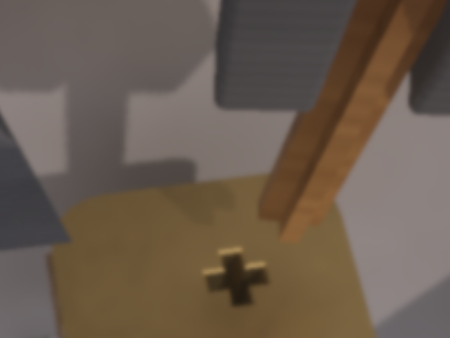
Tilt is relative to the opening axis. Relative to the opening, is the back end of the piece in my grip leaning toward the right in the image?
Yes

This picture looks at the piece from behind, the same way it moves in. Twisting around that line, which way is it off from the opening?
Clockwise.

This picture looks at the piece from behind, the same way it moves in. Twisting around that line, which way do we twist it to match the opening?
Counterclockwise.

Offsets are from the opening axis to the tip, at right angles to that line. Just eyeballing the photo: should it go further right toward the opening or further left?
It should go further left.

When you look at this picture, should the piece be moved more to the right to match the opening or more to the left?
left

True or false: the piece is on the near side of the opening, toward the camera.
False

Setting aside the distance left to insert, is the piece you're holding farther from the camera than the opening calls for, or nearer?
Farther

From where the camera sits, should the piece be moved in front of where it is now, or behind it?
in front
